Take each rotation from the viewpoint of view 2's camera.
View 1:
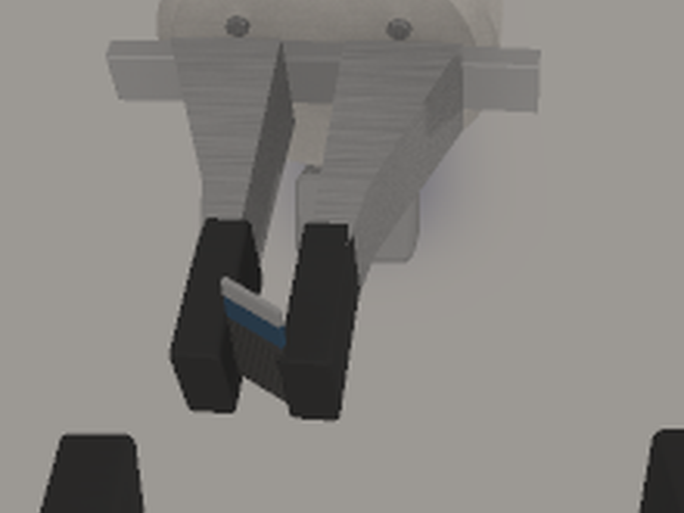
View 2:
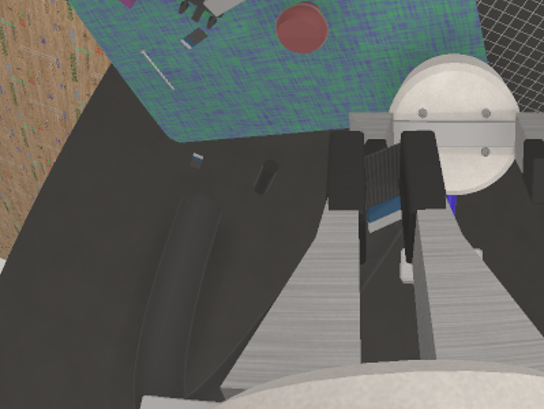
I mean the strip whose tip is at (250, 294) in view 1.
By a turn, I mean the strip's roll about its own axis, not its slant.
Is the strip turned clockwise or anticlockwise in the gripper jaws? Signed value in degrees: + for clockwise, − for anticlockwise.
-28
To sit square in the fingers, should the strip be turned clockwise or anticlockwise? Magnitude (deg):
28° clockwise
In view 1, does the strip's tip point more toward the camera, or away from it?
toward
